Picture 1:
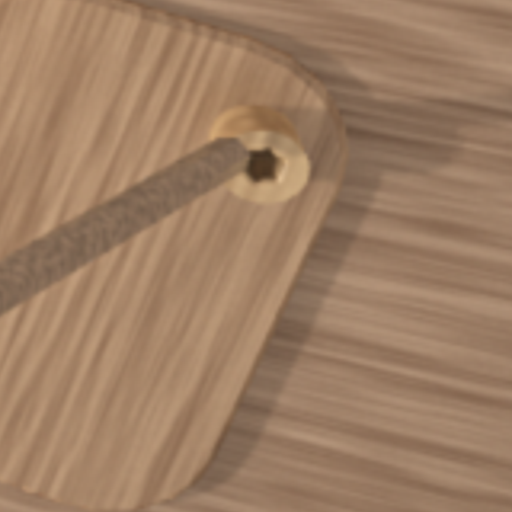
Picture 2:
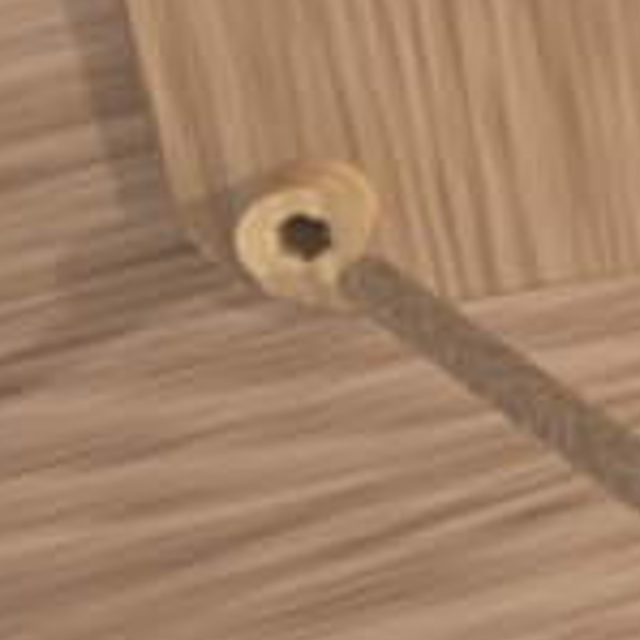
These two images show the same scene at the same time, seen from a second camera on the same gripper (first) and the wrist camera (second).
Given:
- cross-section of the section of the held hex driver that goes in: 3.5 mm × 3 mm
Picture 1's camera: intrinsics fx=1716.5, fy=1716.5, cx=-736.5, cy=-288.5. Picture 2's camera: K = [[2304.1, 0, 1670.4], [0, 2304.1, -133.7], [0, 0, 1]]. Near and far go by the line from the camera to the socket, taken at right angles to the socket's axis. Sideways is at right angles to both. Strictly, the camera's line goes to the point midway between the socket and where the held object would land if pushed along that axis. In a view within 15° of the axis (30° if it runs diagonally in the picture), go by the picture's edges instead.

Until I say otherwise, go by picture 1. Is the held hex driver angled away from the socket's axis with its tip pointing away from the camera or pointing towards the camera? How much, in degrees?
away, 19°
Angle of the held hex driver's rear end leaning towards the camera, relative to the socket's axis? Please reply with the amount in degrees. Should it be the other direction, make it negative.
+19
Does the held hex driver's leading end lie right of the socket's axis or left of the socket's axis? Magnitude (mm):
left, 2 mm
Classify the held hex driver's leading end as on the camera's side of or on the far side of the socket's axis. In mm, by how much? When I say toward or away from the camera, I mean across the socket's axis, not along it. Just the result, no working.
camera's side, 4 mm
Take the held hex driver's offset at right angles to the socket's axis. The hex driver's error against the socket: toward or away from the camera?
Toward
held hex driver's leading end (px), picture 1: [232, 153]
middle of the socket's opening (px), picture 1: [263, 167]
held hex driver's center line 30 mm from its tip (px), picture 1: [79, 241]
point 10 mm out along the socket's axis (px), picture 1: [283, 223]
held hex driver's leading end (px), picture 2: [360, 276]
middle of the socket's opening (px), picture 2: [300, 240]
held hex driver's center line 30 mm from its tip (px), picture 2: [579, 432]
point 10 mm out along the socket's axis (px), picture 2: [271, 311]
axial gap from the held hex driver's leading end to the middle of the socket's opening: 3 mm
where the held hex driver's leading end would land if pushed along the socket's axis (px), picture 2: [368, 254]
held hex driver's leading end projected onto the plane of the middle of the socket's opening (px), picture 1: [227, 136]
